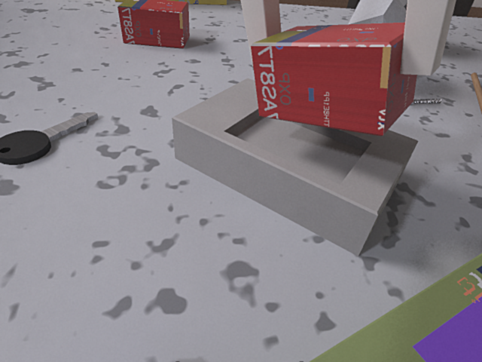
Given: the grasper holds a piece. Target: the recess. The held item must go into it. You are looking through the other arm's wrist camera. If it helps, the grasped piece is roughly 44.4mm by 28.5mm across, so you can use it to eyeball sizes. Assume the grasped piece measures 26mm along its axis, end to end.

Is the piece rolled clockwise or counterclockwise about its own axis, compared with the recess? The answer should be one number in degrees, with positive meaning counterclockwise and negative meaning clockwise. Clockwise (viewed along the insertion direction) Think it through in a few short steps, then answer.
Across its lower end, its midline runs from (283,104) to (396,118)
Matched to the recess, that would run from (281,105) to (397,117)
So it's rolled about 3° clockwise
So: -3
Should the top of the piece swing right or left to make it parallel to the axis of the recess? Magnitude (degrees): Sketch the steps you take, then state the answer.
Lower end at (333,110)
20 mm back along its center line: (333,51)
If it were straight, that would be at (349,53)
The difference has a component of 15.7 px left
At about 3.21 px/mm, that's 15.7 / 3.21 = 4.9 mm
Its top leans asin(4.9 / 20) = 14° that way, so its lower end points right
So: 14 deg right
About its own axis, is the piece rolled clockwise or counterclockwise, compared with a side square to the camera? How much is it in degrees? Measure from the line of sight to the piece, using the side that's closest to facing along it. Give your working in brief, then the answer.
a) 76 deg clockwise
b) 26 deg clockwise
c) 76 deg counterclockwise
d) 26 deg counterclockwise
Across its lower end, its midline runs from (283,104) to (396,118)
Square to the camera, that would run from (273,113) to (399,107)
So it's rolled about 26° clockwise
So: b
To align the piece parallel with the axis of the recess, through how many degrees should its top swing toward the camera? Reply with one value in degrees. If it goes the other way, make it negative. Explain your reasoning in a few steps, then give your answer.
If it were straight, the piece would be seen about 64° from end-on
It's seen about 69° from end-on
Its top leans 69 - 64 = 5° away from the camera, so its lower end points toward the camera
So: 5
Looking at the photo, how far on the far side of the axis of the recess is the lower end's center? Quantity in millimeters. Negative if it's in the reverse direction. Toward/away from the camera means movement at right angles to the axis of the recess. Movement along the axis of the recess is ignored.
-1.5
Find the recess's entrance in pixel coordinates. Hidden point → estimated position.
(298,136)
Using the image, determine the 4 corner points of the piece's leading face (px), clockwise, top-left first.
(262,117), (300,93), (409,104), (381,136)
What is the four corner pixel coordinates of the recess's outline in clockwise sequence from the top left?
(223,131), (268,102), (371,142), (339,184)
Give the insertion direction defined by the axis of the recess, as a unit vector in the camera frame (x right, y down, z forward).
[-0.08, 0.76, 0.65]
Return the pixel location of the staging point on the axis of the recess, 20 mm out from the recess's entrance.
(308,88)
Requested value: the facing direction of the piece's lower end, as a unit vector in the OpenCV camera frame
[0.13, 0.84, 0.53]
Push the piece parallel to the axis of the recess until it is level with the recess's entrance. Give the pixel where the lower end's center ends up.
(324,144)
